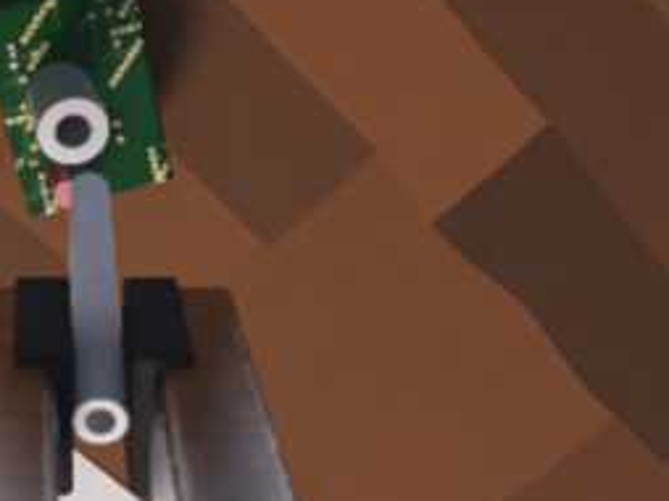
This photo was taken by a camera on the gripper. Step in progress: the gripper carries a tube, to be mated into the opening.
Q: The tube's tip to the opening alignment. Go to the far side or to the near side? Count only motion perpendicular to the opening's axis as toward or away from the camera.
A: near side

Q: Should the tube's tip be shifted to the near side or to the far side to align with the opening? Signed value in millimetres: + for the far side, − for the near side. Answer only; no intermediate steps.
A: -3

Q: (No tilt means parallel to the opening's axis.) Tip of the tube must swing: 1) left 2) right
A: 1

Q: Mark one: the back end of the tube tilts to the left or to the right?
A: left

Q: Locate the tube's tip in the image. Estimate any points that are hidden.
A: (89, 190)

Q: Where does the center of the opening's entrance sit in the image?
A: (73, 131)

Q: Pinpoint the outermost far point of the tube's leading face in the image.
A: (95, 206)

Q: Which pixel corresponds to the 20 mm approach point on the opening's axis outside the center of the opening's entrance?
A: (95, 191)

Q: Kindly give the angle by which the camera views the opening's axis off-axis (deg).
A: 29

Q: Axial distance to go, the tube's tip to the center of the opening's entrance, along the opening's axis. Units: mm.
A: 15 mm

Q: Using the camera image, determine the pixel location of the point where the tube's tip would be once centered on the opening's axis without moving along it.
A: (89, 174)

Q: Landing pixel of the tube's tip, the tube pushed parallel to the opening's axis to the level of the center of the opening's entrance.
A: (73, 146)
